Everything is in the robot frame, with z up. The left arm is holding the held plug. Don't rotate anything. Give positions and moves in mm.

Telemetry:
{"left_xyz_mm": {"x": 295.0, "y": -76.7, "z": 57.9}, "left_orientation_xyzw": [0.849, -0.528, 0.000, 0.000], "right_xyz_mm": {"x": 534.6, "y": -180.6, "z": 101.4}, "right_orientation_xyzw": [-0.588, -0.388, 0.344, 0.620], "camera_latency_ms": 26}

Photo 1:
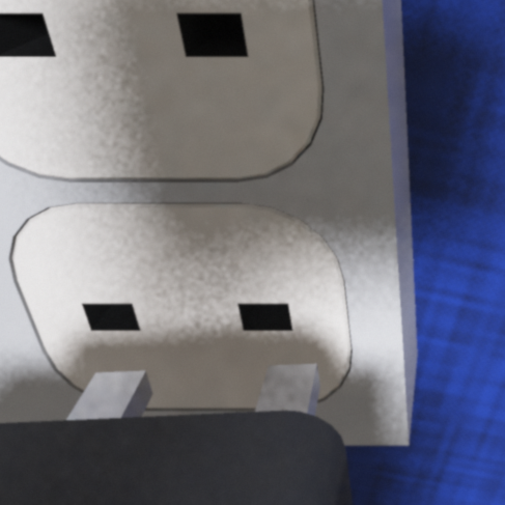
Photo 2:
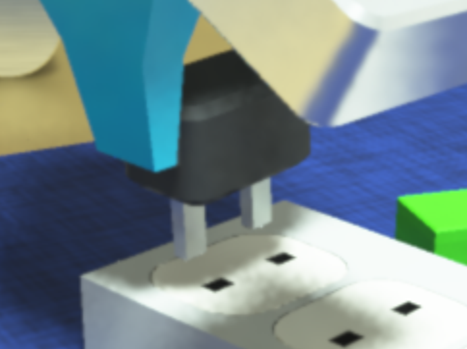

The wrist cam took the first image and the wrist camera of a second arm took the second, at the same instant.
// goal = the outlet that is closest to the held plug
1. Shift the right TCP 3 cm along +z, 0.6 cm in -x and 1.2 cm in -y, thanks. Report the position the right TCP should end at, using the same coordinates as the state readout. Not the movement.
{"x": 528.6, "y": -192.6, "z": 131.4}

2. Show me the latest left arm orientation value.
[0.849, -0.528, 0.000, 0.000]
